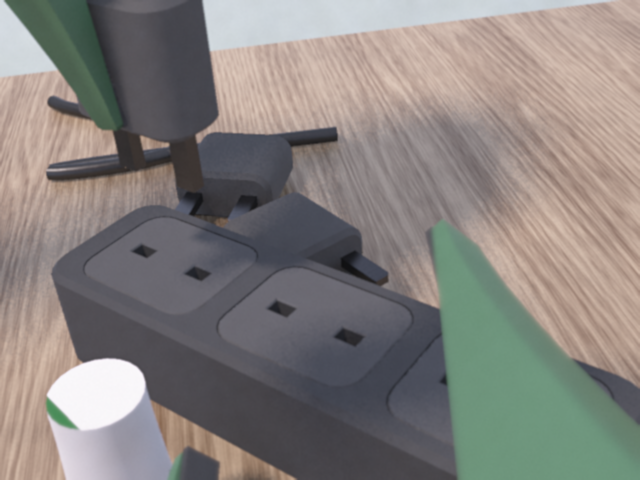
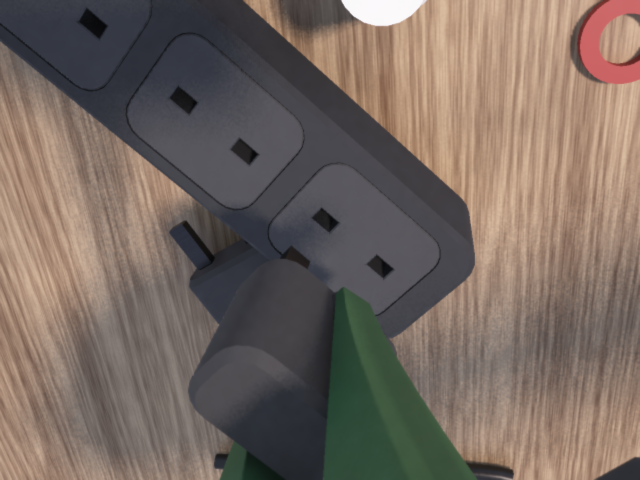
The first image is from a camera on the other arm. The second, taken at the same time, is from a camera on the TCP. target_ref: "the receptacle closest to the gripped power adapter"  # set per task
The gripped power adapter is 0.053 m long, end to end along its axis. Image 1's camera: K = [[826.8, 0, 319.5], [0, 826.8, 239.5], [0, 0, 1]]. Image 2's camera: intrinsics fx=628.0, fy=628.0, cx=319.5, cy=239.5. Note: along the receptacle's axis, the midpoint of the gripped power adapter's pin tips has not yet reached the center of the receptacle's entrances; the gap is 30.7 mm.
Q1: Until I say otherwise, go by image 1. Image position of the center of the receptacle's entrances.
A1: [170, 261]
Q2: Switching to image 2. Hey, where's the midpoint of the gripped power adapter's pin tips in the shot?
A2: [328, 285]
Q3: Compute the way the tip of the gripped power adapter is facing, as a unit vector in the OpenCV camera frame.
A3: [0.15, -0.45, 0.88]
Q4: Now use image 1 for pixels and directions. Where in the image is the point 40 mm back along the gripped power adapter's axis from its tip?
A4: [133, 36]
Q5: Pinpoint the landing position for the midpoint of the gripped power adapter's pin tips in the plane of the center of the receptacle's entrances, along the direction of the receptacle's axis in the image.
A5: [179, 267]
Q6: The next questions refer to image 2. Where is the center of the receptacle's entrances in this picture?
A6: [352, 244]
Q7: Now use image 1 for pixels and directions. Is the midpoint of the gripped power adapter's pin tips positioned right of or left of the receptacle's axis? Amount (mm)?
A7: right, 2 mm
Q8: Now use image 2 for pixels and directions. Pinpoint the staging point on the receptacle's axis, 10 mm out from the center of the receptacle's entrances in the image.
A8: [349, 260]
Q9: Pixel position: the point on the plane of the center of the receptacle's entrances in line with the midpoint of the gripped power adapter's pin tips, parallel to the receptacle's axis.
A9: [343, 232]
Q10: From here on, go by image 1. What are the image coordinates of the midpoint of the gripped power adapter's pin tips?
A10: [161, 177]
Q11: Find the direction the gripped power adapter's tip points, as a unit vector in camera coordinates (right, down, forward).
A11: [0.06, 0.82, 0.57]
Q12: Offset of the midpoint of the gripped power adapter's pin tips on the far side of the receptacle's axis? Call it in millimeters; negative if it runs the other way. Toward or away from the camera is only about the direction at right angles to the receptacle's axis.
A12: -4
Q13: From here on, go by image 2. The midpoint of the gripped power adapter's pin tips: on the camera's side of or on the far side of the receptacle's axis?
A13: camera's side
